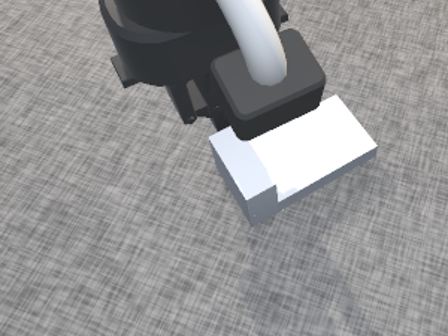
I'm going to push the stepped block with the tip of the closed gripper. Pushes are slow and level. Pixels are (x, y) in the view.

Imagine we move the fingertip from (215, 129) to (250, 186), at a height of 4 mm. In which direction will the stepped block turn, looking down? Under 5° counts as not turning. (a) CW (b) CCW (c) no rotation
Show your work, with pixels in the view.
In the view, it goes mostly down.
The center of mass is at (282, 160). Projected to the push's height, it's at (283, 165).
The push's line passes left of the center of mass.
Pushing down, left of the center of mass, turns it counterclockwise.
Answer: b
